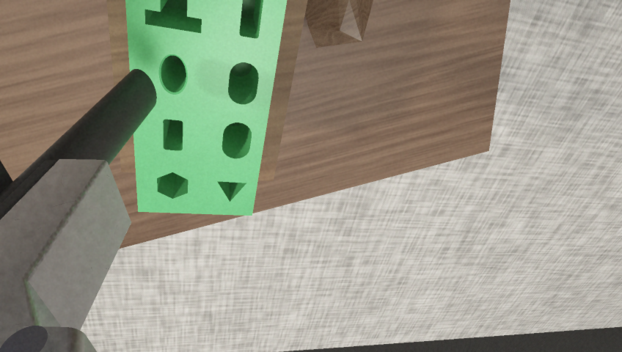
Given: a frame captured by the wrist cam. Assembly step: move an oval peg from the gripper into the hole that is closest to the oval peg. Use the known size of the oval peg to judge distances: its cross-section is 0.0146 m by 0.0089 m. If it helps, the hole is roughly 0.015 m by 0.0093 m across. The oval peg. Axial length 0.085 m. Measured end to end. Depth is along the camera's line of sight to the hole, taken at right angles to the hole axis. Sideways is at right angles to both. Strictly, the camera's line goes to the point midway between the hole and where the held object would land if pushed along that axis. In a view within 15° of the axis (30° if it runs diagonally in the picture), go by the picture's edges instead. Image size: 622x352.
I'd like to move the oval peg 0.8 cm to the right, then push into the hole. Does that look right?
No. Tilt the oval peg's back end 9 degrees to the right and 7 degrees nearer to the camera, pivoting on its tip. Roll it 12 degrees clockwise, as seen from its back end. Then make that move, and slide it straight in.
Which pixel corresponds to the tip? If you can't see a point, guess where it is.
(142, 89)
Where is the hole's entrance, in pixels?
(173, 74)
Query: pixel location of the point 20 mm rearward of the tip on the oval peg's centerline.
(116, 118)
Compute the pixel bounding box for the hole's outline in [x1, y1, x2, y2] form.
[160, 55, 186, 93]
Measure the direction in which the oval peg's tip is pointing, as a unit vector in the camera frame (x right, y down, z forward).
[0.02, -0.61, 0.80]
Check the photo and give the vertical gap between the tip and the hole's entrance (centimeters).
2.2
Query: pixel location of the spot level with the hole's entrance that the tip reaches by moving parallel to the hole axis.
(153, 67)
